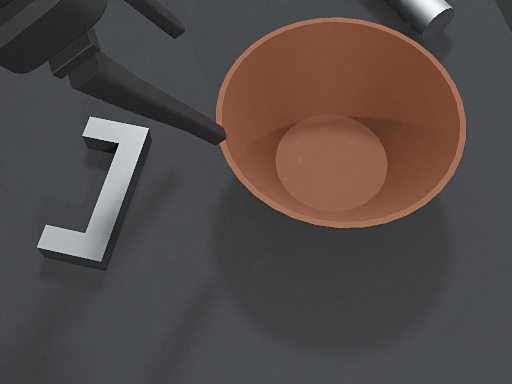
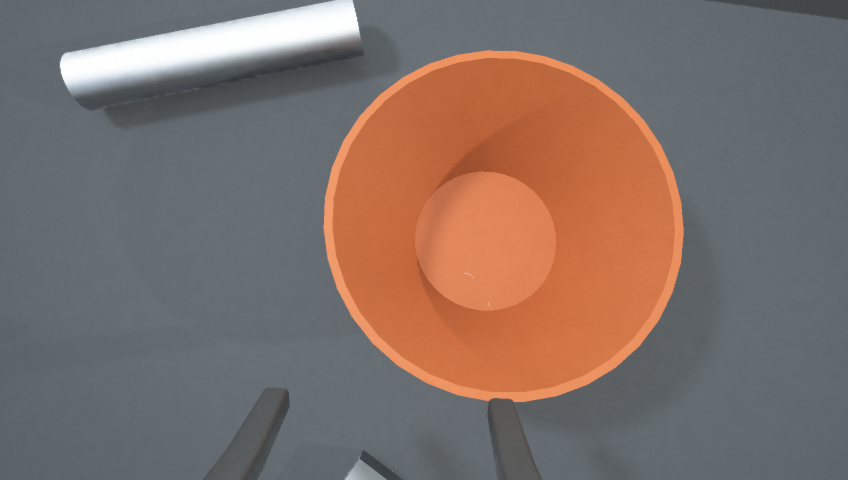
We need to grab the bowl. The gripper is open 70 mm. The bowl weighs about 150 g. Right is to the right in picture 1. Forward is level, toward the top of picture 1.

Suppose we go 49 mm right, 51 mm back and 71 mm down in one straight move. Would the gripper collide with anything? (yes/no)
yes
